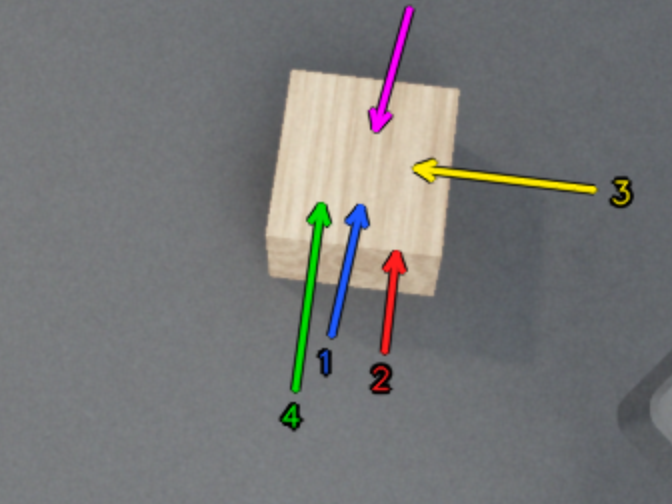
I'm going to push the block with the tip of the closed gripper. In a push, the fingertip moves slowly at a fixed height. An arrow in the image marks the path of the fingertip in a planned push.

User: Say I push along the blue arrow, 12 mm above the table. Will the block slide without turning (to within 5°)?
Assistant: Yes.
